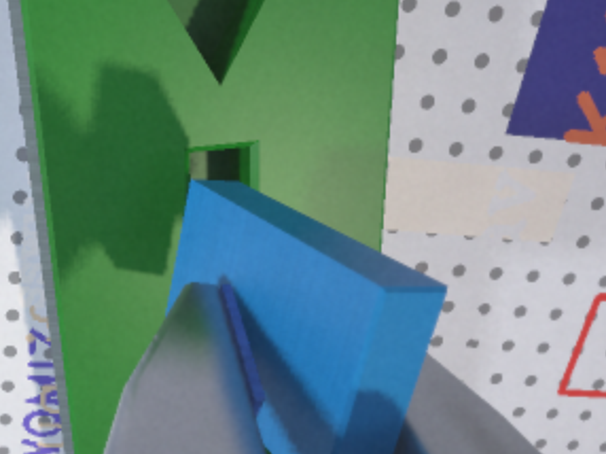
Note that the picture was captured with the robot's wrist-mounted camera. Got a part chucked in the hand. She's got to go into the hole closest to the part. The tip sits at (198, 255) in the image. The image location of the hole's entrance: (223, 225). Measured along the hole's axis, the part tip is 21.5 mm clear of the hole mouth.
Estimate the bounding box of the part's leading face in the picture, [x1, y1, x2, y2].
[165, 181, 233, 323]

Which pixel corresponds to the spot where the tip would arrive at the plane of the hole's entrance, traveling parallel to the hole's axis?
(181, 228)

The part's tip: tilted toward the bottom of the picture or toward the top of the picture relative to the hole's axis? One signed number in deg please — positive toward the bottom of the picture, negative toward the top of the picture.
-1

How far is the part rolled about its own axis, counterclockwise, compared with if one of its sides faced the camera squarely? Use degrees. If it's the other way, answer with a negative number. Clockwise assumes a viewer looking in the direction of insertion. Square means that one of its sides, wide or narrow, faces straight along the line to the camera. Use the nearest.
33

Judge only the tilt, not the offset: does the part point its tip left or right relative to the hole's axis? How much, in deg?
14° left

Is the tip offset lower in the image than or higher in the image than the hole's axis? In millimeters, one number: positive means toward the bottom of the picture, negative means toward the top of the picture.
1

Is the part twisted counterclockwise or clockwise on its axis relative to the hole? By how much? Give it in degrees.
13° clockwise

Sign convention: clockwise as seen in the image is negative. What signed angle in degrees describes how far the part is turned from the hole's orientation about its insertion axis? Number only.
-13
